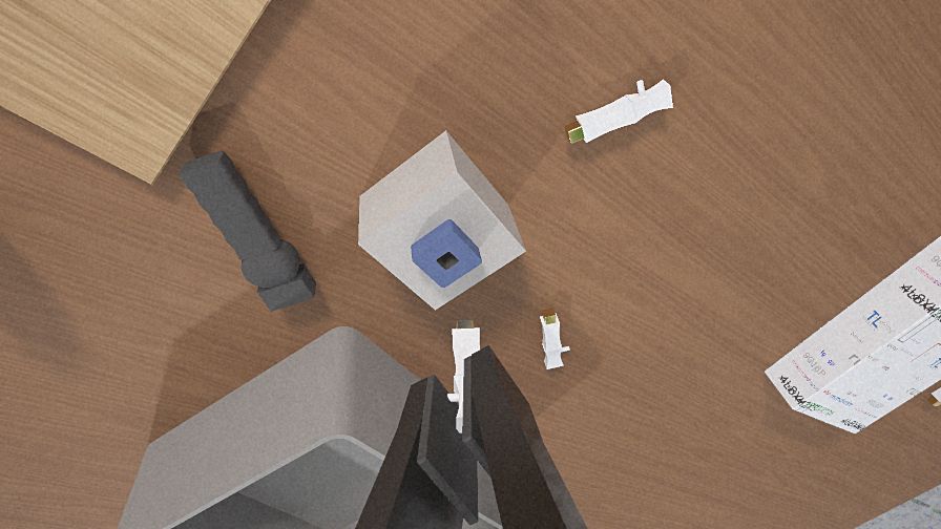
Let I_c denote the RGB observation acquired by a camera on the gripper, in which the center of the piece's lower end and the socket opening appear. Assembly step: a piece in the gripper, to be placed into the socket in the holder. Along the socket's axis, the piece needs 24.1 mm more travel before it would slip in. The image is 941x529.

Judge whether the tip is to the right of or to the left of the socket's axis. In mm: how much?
right, 1.4 mm

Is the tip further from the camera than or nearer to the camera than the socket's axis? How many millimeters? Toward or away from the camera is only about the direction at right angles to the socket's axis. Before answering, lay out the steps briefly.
Tip at (464, 326), socket at (447, 260)
Gap along the axis ≈ 24.1 mm
Pushed straight in, it lands at (454, 276)
Its miss has a component of 16.5 px further from the camera
Scale that way ≈ 2.29 px/mm
Offset = 16.5 / 2.29 = 7.2 mm
Answer: further, 7.2 mm

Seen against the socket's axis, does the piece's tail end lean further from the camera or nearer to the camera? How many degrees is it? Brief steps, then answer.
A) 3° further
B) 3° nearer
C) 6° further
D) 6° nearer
Tip at (464, 326)
10 mm back along its center line: (466, 348)
If it were straight, that would be at (469, 351)
The difference has a component of 2.5 px nearer to the camera
At about 2.31 px/mm, that's 2.5 / 2.31 = 1.1 mm
Its tail end leans asin(1.1 / 10) = 6° that way, so its tip points further from the camera
Answer: D

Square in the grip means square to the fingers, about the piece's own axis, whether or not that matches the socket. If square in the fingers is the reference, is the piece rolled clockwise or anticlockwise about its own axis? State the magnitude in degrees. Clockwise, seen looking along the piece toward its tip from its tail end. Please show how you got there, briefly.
Across its tip, its midline runs from (456, 326) to (473, 326)
Square in the fingers, that would run from (457, 330) to (472, 322)
So it's rolled about 31° clockwise
Answer: clockwise, 31°
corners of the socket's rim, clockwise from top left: (435, 260), (449, 251), (459, 261), (446, 270)
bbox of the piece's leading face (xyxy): [456, 319, 473, 333]
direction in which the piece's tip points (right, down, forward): [-0.07, -0.54, 0.84]
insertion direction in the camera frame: [-0.15, -0.62, 0.77]
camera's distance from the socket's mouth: 17.4 cm
